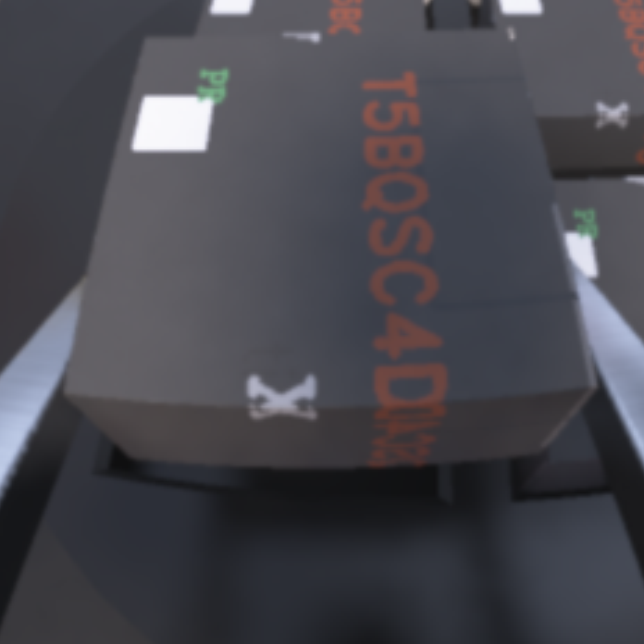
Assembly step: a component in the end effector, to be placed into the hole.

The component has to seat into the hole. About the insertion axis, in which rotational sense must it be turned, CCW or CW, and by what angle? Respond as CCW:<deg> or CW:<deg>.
CW:4
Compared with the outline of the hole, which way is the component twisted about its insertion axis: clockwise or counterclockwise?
It's twisted counterclockwise.
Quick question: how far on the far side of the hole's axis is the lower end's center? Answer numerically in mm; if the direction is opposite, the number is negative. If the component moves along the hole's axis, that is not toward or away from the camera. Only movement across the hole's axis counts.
-6
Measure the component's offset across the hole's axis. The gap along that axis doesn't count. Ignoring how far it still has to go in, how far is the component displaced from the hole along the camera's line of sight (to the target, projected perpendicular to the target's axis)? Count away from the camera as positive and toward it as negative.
-6 mm
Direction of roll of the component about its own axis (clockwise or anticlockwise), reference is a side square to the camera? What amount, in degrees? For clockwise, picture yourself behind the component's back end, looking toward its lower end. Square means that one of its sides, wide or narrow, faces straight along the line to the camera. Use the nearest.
3 degrees clockwise
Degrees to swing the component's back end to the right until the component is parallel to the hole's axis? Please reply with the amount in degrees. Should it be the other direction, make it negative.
-1
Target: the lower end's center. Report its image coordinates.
(333, 292)
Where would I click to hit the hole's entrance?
(282, 340)
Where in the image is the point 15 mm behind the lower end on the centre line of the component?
(330, 243)
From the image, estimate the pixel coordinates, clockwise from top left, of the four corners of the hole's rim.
(164, 207), (435, 216), (440, 494), (104, 466)
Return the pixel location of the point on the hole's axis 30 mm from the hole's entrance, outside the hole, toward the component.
(262, 264)
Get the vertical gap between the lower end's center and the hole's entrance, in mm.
28
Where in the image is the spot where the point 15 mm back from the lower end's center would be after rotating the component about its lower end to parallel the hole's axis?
(328, 242)
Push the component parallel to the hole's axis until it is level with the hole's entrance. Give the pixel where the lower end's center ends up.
(340, 358)
